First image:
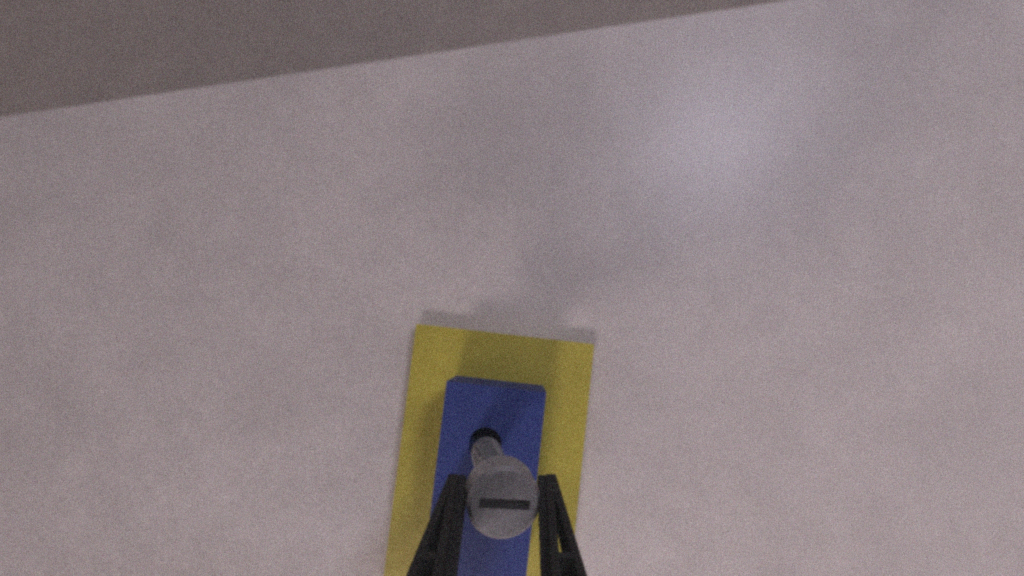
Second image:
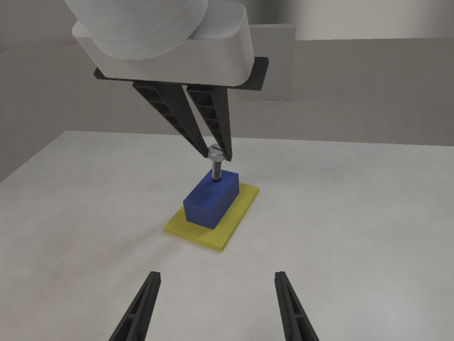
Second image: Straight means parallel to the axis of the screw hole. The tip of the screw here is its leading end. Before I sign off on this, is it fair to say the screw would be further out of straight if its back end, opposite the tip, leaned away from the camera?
No
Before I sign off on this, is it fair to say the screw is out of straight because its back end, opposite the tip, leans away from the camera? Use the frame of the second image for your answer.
No
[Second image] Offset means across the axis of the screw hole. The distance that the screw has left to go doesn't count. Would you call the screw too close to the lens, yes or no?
Yes
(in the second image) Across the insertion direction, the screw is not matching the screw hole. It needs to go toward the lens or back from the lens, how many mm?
Back from the lens, 1.5 mm.
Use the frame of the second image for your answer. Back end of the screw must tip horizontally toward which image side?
Left
